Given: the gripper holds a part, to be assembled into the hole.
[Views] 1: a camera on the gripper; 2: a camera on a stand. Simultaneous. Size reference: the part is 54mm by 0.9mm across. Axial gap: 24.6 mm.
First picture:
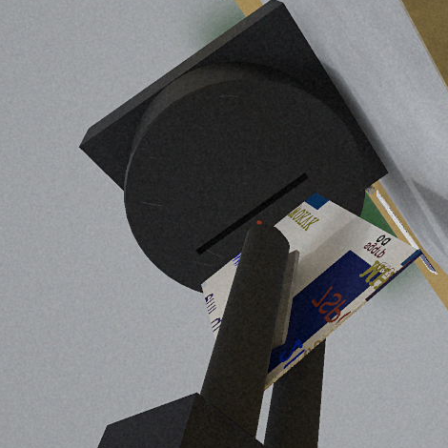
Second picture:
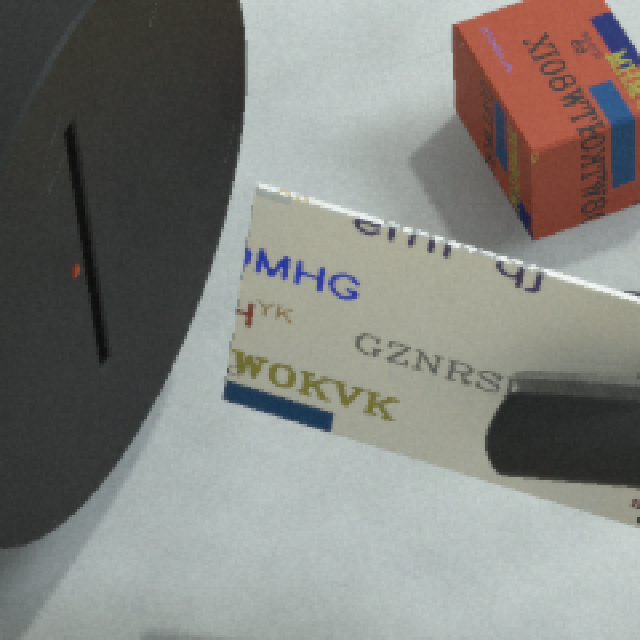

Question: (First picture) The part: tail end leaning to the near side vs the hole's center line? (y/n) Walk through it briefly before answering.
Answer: Tip at (260, 238)
50 mm back along its center line: (292, 279)
If it were straight, that would be at (284, 316)
The difference has a component of 29.3 px to the near side
At about 2.81 px/mm, that's 29.3 / 2.81 = 10.4 mm
Its tail end leans asin(10.4 / 50) = 12° that way, so its tip points to the far side
So: Yes
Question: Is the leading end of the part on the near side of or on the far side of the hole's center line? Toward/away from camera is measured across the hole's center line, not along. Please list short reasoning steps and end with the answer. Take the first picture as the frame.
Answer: The first picture: tip at (260, 238), hole at (252, 214)
The second picture: tip at (239, 294), hole at (88, 249)
Let g be the gap along the axis, d the offset away from the first picture's camera, and s the offset to the right in the first picture
s ≈ 0.1 mm
In the first picture it looks 9.3 mm out along the axis: 0.44 g + 0.9 d = 9.3
In the second picture it looks 23.4 mm out along the axis: 0.93 g - 0.31 d + 0.2 s = 23.4
Solving: g = 24.6 mm, d = -1.7 mm
So: Near side
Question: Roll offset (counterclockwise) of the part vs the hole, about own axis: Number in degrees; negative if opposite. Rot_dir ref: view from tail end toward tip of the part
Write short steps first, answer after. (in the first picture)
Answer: Across its tip, its midline runs from (205, 282) to (313, 195)
Matched to the hole, that would run from (205, 282) to (312, 195)
So it's rolled about 0°
So: 0
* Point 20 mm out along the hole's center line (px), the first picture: (259, 236)
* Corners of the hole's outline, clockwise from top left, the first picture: (195, 251), (305, 173), (308, 178), (200, 255)
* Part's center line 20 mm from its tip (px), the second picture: (367, 333)
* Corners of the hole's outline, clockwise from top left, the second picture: (74, 119), (110, 358), (102, 370), (65, 132)
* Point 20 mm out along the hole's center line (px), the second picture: (206, 289)
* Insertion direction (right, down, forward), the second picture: [-0.90, -0.28, 0.34]
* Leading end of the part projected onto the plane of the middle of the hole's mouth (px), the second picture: (93, 245)
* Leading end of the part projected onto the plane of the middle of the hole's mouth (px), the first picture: (251, 211)
